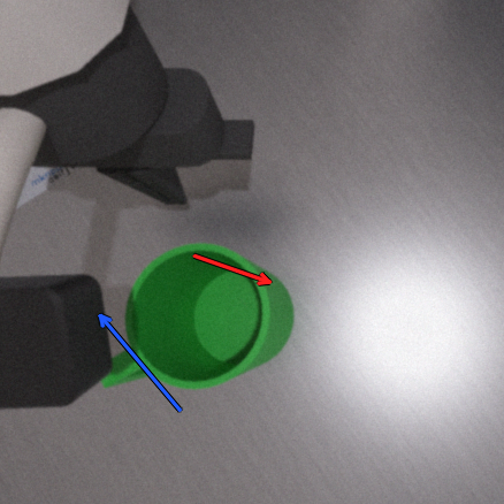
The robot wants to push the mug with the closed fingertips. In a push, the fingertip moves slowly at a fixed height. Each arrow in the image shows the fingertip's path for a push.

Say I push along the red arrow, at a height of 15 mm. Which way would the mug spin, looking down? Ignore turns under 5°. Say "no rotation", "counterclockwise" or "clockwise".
clockwise
